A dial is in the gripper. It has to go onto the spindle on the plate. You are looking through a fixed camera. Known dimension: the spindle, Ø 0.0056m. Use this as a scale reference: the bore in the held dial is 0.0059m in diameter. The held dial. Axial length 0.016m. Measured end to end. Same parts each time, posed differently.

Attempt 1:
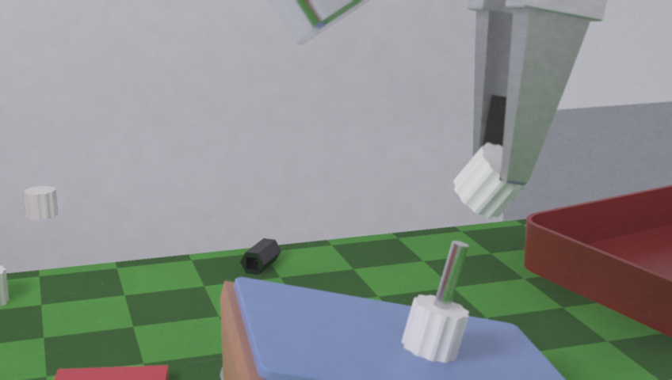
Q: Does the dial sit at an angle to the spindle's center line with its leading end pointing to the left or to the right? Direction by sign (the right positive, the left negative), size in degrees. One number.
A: -21

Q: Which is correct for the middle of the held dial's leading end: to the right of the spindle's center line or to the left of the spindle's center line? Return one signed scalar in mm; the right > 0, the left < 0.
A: 1

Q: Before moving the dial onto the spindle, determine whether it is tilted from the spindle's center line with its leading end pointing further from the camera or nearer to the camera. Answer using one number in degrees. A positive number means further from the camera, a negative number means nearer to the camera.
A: 19

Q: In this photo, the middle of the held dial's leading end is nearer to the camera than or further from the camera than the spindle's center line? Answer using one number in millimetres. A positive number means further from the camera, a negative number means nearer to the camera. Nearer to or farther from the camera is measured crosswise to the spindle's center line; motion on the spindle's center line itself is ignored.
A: 7

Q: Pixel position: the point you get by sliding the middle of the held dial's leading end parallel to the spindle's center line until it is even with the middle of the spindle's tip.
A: (464, 239)

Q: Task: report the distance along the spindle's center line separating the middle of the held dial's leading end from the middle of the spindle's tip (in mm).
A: 15

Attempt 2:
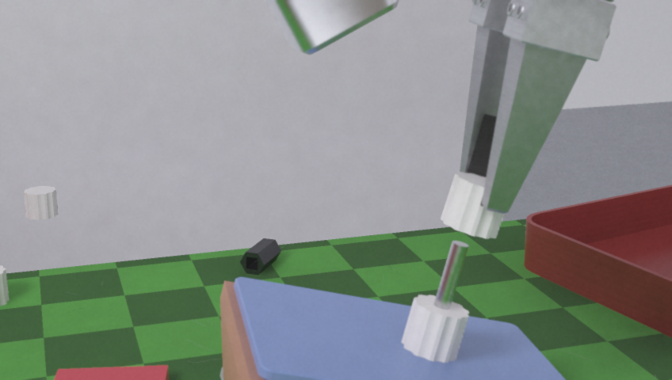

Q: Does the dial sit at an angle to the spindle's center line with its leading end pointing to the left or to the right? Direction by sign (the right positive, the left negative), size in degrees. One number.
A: -2

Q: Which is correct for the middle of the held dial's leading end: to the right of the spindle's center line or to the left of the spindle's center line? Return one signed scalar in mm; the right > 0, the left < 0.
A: 1

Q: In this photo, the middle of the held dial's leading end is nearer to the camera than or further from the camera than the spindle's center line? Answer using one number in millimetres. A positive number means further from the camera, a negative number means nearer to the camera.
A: 0

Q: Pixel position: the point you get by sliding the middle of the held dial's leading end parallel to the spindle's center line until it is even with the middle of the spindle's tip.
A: (463, 244)

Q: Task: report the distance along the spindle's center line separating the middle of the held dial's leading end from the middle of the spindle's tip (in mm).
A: 6

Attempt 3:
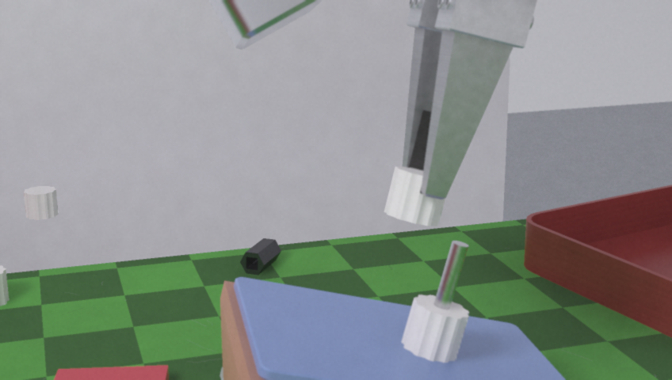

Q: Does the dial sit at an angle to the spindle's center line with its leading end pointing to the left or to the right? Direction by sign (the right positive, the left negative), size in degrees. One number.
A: 2

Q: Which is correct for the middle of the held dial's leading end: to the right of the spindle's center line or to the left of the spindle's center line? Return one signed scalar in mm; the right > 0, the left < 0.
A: -18

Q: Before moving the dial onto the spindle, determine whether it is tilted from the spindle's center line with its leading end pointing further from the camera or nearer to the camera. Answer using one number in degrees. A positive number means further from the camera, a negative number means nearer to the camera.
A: -5

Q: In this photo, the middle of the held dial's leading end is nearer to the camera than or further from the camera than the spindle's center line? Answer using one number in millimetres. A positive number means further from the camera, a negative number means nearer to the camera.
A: 10

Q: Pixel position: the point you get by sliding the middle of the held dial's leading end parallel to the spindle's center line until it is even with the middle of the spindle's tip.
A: (410, 221)

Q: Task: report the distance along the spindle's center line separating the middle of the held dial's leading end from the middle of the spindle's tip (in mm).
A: 1

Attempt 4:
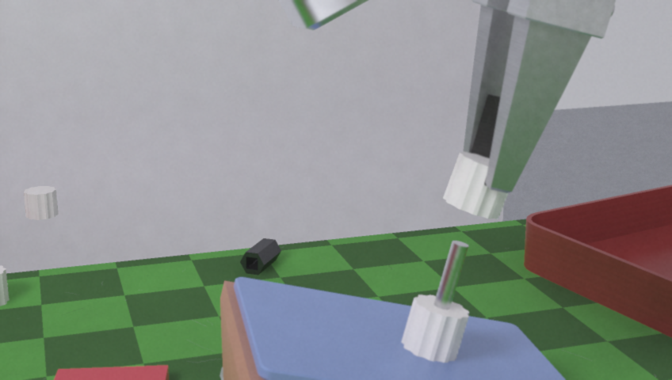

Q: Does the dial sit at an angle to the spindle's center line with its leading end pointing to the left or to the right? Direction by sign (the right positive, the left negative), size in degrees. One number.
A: -4

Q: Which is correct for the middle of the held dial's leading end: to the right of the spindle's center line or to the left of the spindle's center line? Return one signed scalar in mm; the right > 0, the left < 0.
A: 0

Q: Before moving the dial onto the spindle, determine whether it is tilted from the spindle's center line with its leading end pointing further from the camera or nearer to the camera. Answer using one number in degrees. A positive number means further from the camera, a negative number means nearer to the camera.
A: -1

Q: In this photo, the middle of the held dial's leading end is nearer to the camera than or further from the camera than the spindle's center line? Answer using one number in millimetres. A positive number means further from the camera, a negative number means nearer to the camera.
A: 0

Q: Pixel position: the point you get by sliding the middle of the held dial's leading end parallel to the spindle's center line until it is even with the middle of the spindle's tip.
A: (460, 243)

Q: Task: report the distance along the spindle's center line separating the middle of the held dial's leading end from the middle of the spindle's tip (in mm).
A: 13
